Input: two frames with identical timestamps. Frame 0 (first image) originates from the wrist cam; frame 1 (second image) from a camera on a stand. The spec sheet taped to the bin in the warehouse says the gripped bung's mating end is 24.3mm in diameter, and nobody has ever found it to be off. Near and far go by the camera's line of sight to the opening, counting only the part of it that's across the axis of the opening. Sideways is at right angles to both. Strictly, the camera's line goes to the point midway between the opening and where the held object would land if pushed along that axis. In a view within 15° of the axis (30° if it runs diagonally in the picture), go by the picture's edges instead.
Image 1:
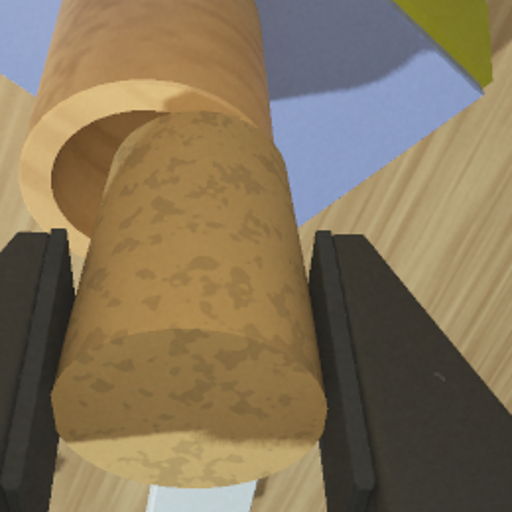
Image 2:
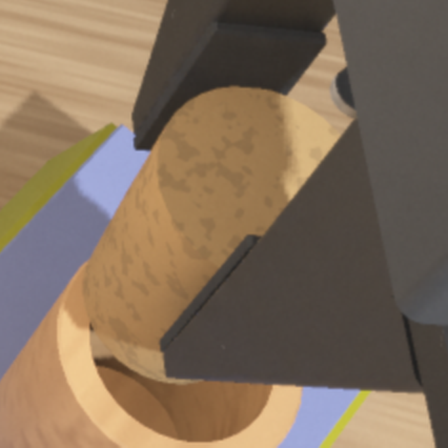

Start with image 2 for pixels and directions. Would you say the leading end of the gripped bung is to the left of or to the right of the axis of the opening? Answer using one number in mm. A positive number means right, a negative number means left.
-5.3
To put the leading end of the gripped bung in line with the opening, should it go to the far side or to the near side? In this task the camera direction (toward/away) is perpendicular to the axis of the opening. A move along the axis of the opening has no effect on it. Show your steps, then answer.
Image 2: leading end at [165, 301], opening at [182, 350]
Image 1: leading end at [199, 181], opening at [148, 187]
Let g be the gap along the axis, d the offset away from image 2's camera, and s the offset to the right in image 2
s ≈ -5.3 mm
In image 2 it looks 3.3 mm out along the axis: 0.54 g + 0.84 d + 0.02 s = 3.3
In image 1 it looks 6.2 mm across the axis (right is positive): 0.8 d - 0.61 s = 6.2
Solving: g = 0.5 mm, d = 3.7 mm
Answer: Near side
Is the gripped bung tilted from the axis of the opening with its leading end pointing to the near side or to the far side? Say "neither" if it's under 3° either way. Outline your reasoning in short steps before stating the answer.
Leading end at [165, 301]
30 mm back along its center line: [254, 196]
If it were straight, that would be at [256, 190]
The difference has a component of 5.8 px to the near side
At about 6.9 px/mm, that's 5.8 / 6.9 = 0.8 mm
Its rear end leans asin(0.8 / 30) = 2° that way, so its leading end points to the far side
Answer: neither
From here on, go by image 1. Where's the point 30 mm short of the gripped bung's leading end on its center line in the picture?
[189, 389]
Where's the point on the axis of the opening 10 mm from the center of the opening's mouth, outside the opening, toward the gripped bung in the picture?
[144, 245]
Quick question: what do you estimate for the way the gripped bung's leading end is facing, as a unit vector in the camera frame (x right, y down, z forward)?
[0.01, -0.62, 0.79]
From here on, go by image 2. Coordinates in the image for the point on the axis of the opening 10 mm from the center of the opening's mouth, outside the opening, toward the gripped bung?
[211, 316]
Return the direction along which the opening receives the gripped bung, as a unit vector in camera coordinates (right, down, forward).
[-0.20, 0.56, 0.81]
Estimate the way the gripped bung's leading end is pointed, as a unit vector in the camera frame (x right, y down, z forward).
[-0.20, 0.53, 0.82]
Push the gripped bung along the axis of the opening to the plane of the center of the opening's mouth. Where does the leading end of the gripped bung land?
[164, 303]
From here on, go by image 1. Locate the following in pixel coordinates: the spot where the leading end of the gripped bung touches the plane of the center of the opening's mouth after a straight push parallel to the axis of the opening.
[199, 179]
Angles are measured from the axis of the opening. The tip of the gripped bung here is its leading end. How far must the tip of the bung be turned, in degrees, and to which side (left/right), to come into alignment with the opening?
2 degrees, left
